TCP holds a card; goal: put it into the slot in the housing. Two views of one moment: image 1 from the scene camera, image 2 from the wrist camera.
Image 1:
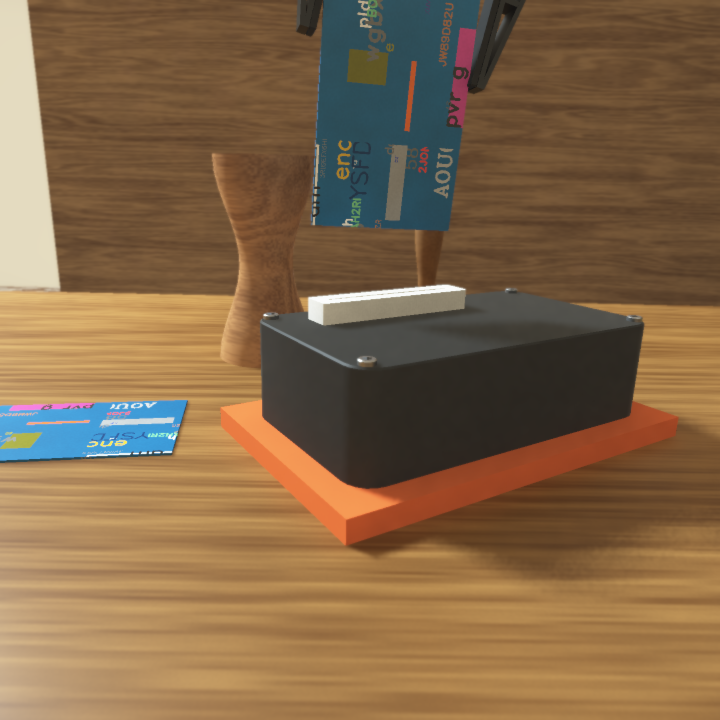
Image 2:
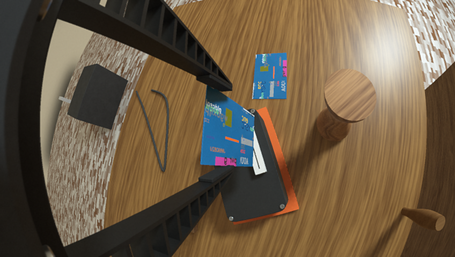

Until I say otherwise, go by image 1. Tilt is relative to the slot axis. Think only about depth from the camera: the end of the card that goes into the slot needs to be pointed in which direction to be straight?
Toward the camera

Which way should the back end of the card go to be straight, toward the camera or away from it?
Away from the camera, by 6°.

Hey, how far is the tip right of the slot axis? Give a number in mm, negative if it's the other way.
-4.5

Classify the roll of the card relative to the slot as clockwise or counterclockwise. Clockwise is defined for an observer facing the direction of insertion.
Clockwise

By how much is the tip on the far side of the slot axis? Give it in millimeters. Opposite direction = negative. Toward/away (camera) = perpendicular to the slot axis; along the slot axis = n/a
5.9

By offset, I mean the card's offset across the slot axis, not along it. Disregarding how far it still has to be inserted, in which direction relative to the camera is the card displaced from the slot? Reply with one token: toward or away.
away
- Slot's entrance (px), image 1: (391, 293)
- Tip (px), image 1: (381, 228)
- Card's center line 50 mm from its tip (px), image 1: (395, 85)
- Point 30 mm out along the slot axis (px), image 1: (394, 213)
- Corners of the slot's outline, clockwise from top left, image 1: (330, 298), (443, 288), (445, 288), (332, 299)
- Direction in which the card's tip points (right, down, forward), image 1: [-0.08, 0.92, 0.38]
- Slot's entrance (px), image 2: (252, 146)
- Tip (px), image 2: (253, 140)
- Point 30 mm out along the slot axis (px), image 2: (245, 142)
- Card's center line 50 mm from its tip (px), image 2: (230, 132)
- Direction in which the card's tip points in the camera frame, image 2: [0.47, 0.18, 0.86]
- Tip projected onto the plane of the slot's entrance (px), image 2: (258, 144)
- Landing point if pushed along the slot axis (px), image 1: (379, 290)

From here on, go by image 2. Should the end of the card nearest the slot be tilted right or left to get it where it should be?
left

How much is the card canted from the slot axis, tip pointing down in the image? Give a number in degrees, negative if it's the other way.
-2

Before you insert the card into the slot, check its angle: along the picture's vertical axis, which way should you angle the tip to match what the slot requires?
Down
